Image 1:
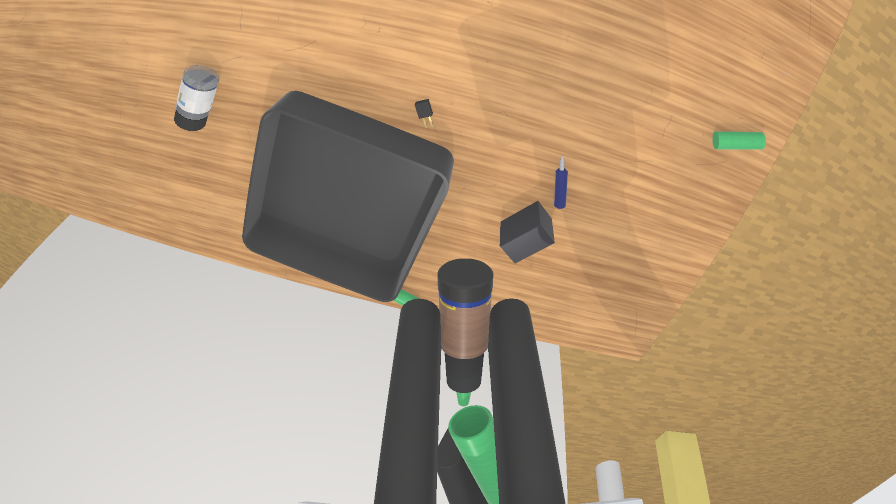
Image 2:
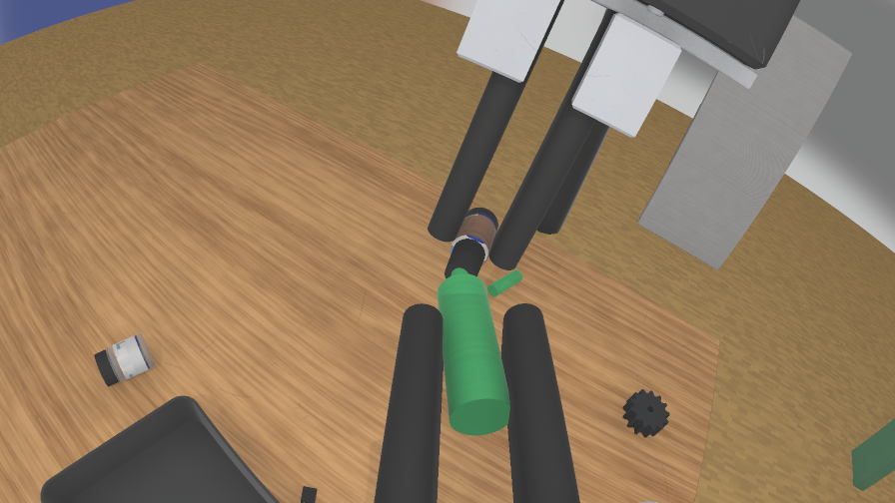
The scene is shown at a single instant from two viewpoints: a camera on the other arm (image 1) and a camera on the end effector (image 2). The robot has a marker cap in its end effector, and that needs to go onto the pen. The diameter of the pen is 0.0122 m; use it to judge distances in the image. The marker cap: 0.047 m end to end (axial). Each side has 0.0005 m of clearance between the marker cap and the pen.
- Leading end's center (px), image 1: (469, 421)
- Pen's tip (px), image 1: (463, 402)
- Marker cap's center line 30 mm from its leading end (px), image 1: (493, 470)
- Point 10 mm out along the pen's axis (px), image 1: (463, 421)
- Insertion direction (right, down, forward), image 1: [0.00, -0.87, -0.49]
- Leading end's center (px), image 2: (461, 292)
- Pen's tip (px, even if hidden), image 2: (453, 292)
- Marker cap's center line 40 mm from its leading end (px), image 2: (477, 394)
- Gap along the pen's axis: 4.6 mm
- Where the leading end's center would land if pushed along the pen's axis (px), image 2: (464, 284)
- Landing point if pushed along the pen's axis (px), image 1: (470, 412)
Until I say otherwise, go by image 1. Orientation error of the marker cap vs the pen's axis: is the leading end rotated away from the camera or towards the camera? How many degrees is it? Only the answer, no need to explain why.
Away, 1°
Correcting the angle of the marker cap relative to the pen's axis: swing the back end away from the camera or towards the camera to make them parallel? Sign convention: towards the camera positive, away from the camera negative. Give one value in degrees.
-1
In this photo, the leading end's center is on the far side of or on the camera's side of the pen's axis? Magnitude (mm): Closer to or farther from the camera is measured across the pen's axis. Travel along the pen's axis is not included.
Camera's side, 4.7 mm
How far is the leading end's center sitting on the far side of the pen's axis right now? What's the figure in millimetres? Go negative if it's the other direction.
-4.7
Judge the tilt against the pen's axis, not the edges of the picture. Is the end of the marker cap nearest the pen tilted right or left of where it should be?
left
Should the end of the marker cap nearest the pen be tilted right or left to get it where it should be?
right
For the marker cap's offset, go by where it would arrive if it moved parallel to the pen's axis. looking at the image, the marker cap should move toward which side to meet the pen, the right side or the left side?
the left side
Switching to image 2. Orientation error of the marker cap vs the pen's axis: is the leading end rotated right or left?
Left
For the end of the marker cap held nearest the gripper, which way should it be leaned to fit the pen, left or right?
left
